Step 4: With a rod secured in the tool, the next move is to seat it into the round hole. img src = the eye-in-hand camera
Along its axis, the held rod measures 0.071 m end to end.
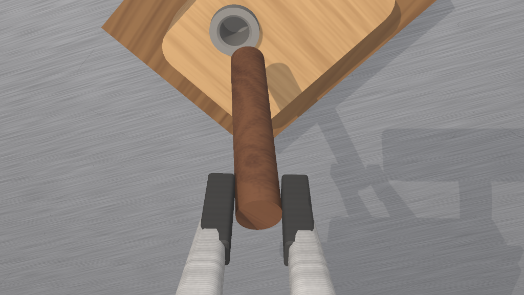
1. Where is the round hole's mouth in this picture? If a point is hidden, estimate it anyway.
[234, 32]

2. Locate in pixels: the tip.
[247, 60]

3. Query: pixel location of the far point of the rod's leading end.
[245, 74]

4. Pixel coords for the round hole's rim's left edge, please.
[219, 30]

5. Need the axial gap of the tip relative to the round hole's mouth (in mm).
28.8

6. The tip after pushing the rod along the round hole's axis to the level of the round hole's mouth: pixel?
[249, 33]

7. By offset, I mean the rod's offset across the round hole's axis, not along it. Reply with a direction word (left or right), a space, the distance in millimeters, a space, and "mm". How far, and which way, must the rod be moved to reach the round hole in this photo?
left 6.3 mm

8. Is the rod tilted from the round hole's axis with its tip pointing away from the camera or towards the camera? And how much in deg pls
10 deg towards

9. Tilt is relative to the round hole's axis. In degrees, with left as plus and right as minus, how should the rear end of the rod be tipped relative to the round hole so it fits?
+5°

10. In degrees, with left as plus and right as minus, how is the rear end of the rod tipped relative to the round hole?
-5°

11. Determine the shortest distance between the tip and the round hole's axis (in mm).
6.3
